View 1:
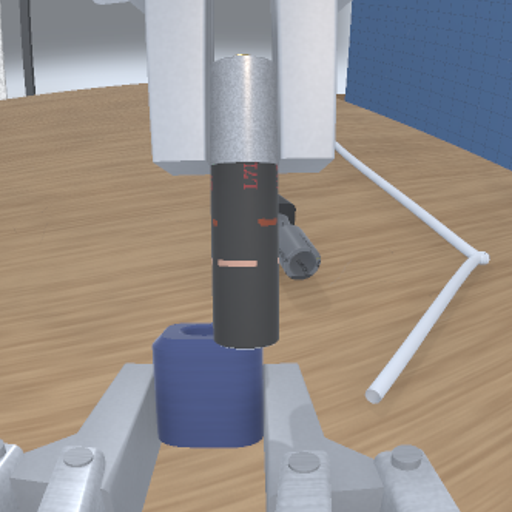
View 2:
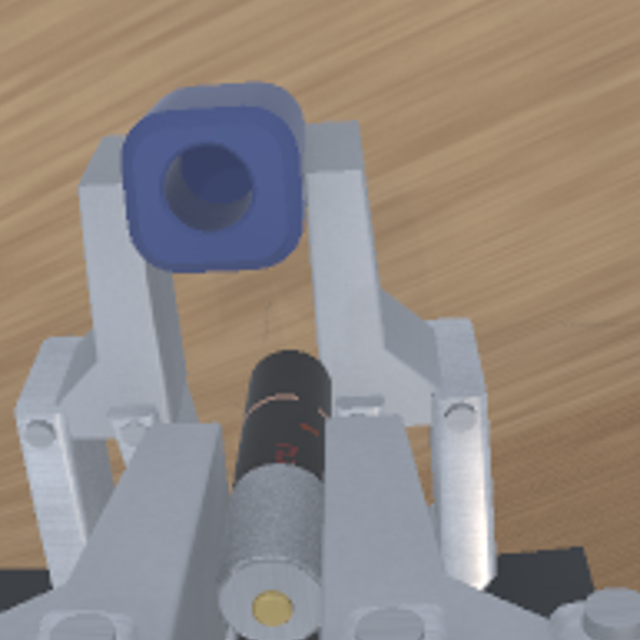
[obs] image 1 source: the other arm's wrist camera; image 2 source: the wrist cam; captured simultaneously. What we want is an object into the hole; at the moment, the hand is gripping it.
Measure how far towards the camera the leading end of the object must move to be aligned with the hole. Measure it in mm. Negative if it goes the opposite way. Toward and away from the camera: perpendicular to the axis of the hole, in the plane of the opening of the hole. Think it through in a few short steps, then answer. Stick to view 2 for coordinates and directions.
View 2: tip at (290, 385), hole at (207, 190)
View 1: tip at (246, 341), hole at (207, 329)
Let g be the gap along the axis, d the offset away from view 2's camera, and s the offset to the right in view 2
s ≈ 16.1 mm
In view 2 it looks 17.3 mm out along the axis: 0.27 g + 0.94 d - 0.22 s = 17.3
In view 1 it looks -2.0 mm out along the axis: 0.98 g - 0.18 d - 0.08 s = -2.0
Solving: g = 3.2 mm, d = 21.3 mm
Answer: 21.3
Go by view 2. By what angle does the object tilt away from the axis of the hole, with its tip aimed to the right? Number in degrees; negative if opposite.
-1
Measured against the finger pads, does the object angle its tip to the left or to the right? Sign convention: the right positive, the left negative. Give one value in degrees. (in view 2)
0
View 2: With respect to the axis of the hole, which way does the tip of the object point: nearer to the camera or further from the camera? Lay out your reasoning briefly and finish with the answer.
Tip at (290, 385)
30 mm back along its center line: (279, 518)
If it were straight, that would be at (277, 509)
The difference has a component of 8.6 px further from the camera
At about 8.33 px/mm, that's 8.6 / 8.33 = 1.0 mm
Its tail end leans asin(1.0 / 30) = 2° that way, so its tip points nearer to the camera
Answer: Nearer
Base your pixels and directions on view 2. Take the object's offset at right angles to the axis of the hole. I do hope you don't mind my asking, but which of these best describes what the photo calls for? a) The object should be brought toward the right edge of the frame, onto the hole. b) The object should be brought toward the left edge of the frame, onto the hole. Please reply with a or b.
b
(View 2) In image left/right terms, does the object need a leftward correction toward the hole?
Yes
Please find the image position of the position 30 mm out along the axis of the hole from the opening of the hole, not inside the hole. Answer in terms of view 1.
(204, 187)
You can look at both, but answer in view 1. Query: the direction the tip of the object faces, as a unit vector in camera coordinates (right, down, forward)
[0.01, 1.00, 0.06]
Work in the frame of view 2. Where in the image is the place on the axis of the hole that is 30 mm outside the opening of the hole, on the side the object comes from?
(168, 266)
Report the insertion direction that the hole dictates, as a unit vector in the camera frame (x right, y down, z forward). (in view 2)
[0.00, -0.22, 0.98]
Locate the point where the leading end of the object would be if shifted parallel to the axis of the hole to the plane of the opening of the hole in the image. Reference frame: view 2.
(291, 375)
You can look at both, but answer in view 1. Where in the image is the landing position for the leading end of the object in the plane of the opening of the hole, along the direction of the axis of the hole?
(246, 360)
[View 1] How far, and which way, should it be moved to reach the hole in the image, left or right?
7.0 mm left
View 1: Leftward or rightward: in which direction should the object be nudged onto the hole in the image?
Leftward
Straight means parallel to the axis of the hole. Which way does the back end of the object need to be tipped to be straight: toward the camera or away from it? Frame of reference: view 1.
The back end needs to be tipped away from the camera.
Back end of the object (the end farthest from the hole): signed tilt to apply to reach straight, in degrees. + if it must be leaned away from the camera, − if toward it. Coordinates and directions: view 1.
2°
